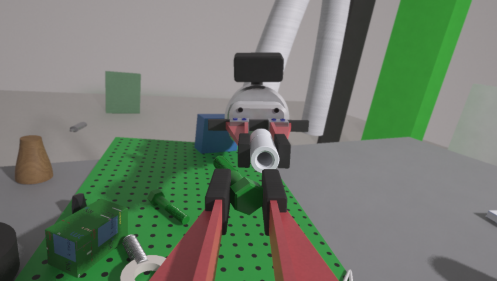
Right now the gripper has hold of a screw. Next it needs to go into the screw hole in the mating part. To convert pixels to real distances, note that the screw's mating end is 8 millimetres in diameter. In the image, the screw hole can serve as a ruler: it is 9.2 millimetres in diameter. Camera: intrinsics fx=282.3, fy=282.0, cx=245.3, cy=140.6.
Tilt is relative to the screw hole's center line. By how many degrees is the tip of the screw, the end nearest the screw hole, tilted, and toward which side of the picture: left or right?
19.9° to the left
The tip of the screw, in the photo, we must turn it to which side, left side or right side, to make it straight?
right
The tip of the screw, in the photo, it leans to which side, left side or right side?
left
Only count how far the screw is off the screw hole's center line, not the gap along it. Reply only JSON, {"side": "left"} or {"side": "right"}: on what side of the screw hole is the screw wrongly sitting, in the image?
{"side": "left"}
